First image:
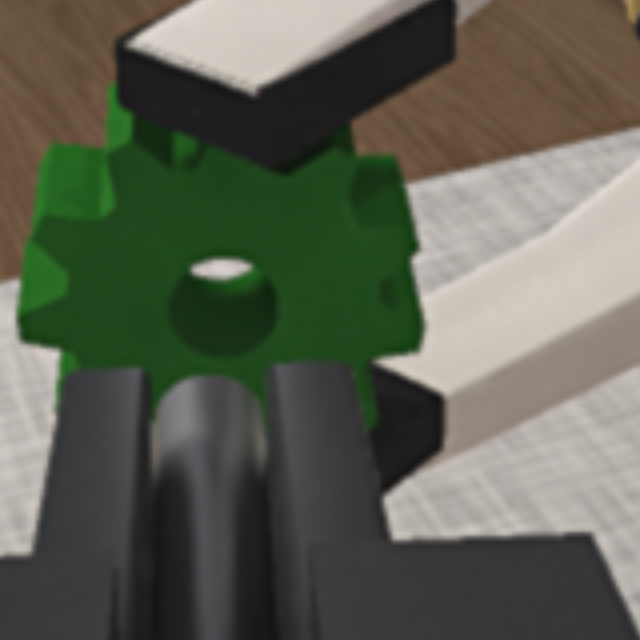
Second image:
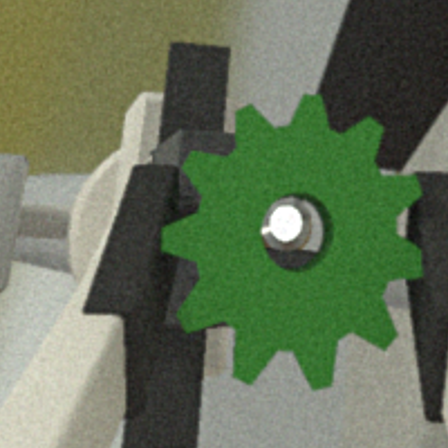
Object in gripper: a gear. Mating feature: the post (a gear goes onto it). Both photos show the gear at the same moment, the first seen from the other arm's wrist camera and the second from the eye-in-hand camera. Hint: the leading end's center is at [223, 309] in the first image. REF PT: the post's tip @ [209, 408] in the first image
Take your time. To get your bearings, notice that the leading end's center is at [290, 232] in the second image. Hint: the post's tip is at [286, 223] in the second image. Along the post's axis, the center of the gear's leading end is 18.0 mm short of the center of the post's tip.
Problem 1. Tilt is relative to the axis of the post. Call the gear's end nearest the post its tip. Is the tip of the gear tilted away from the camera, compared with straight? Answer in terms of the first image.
No
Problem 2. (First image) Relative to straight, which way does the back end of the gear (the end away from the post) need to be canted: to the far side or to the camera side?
Camera side
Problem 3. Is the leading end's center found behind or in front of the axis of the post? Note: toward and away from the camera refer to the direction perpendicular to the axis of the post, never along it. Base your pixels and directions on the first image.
Behind
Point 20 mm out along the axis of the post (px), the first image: [206, 292]
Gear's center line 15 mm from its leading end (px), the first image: [220, 239]
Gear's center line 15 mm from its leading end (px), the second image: [297, 231]
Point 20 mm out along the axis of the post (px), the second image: [286, 221]
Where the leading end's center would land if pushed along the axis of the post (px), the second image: [289, 232]
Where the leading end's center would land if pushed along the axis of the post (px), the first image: [227, 414]
